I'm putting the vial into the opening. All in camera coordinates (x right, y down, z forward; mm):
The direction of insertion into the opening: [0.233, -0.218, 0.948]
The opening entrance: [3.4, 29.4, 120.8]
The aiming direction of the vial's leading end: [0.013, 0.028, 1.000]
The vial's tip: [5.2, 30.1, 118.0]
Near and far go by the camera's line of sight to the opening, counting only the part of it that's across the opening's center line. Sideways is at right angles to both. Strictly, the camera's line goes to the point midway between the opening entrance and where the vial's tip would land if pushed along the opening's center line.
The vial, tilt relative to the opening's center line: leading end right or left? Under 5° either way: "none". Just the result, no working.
Left
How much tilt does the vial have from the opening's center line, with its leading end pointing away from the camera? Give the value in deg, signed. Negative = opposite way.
18.2
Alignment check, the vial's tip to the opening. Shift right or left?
Left
